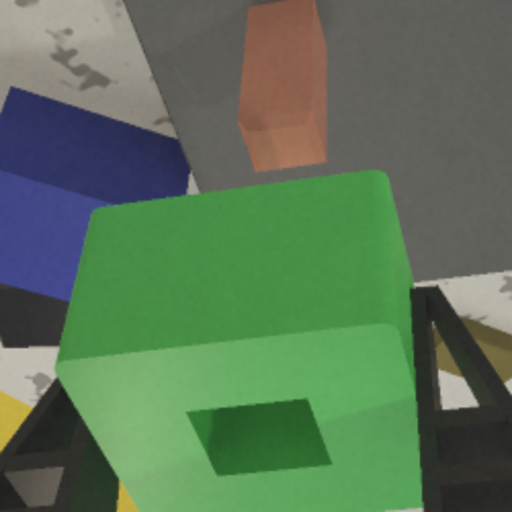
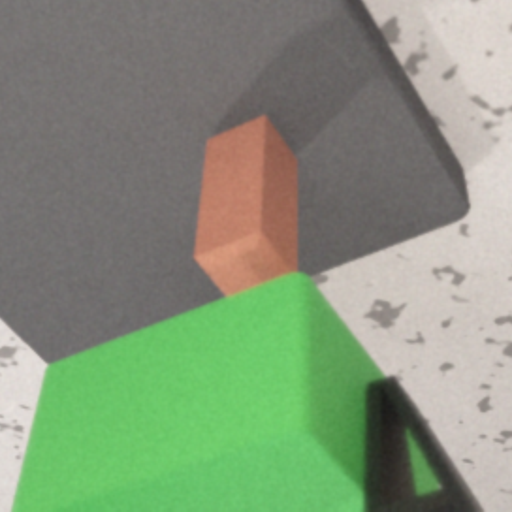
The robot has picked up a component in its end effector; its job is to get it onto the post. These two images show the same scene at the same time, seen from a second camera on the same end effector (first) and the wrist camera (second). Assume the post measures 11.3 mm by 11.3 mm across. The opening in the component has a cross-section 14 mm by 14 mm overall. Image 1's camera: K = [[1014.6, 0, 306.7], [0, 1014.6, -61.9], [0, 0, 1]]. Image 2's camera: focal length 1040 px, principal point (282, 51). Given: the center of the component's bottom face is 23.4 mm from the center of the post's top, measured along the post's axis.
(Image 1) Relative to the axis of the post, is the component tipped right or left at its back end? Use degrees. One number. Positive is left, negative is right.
0.0
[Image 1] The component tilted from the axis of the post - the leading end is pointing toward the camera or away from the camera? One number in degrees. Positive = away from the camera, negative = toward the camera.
0.1
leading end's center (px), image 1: (268, 282)
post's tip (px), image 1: (282, 148)
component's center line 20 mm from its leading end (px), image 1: (261, 429)
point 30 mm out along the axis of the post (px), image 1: (274, 323)
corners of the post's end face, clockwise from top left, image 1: (248, 132), (304, 124), (316, 163), (261, 171)
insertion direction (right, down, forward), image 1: [0.01, -0.57, 0.82]
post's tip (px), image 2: (245, 275)
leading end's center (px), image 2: (244, 405)
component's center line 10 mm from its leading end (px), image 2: (240, 475)
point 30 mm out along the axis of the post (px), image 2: (235, 455)
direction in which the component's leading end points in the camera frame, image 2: [0.01, -0.57, 0.82]
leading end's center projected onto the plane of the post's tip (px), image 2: (250, 270)
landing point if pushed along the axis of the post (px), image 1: (275, 151)
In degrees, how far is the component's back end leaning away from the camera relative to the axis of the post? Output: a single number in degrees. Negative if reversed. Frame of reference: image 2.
0.1
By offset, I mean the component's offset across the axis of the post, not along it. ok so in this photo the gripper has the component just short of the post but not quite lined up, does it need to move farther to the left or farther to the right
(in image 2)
farther to the left
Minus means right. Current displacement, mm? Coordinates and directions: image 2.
-0.7 mm
